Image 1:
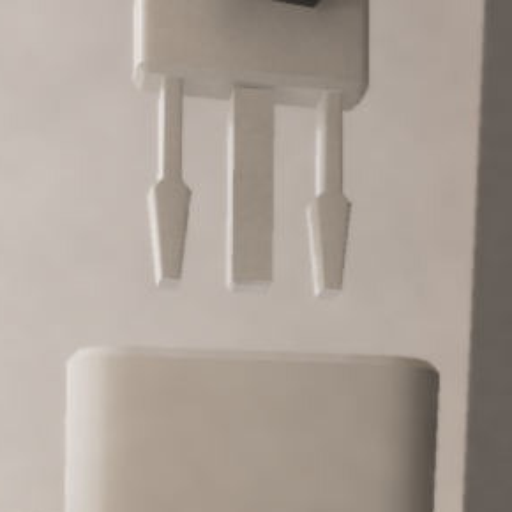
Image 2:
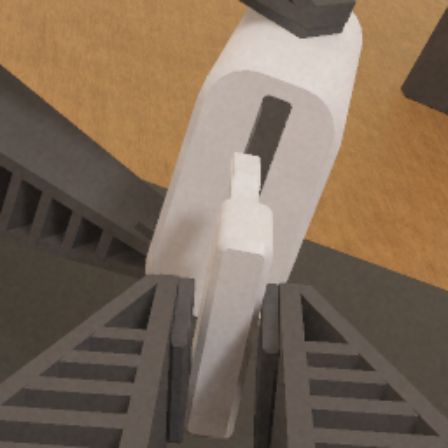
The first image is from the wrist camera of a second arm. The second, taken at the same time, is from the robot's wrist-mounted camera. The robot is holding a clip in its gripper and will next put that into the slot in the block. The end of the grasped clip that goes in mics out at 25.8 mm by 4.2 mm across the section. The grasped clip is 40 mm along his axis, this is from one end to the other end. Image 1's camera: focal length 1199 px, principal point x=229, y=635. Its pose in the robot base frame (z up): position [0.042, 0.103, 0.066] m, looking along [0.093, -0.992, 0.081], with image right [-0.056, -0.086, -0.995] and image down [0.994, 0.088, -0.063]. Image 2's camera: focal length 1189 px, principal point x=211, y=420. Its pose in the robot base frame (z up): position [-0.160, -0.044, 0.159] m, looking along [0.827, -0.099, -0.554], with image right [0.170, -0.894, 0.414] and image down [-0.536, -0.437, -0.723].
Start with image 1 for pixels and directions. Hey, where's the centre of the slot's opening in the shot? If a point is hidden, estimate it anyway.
x=206, y=361
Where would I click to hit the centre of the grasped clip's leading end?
x=249, y=289
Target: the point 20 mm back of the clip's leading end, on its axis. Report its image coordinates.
x=250, y=134
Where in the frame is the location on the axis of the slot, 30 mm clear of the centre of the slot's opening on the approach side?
x=213, y=118
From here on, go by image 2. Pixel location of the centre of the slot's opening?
x=251, y=174
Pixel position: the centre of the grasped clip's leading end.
x=232, y=223
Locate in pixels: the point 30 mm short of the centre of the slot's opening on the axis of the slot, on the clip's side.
x=224, y=247
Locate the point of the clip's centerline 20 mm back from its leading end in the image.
x=229, y=280
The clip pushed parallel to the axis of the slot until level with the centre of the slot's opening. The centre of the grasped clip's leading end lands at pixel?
x=241, y=202
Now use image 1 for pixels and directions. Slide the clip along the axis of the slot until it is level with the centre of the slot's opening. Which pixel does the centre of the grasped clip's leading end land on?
x=247, y=362
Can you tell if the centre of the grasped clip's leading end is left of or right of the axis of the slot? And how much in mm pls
5.2 mm right
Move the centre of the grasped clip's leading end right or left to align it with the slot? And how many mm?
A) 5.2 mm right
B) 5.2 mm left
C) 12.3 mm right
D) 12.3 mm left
B
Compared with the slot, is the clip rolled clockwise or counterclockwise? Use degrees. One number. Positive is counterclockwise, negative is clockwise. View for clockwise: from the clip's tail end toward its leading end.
8
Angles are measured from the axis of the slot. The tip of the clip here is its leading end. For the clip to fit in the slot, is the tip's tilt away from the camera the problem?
No
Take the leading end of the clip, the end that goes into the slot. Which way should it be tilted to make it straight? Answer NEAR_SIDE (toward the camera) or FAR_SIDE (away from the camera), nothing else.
FAR_SIDE
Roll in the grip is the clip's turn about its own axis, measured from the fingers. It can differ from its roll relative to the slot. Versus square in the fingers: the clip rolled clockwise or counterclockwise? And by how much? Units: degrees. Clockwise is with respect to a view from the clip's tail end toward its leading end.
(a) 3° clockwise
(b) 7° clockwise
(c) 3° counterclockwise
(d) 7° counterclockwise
b
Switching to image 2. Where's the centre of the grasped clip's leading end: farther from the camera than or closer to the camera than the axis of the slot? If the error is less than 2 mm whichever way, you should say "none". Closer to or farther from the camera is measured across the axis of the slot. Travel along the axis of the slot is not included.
farther
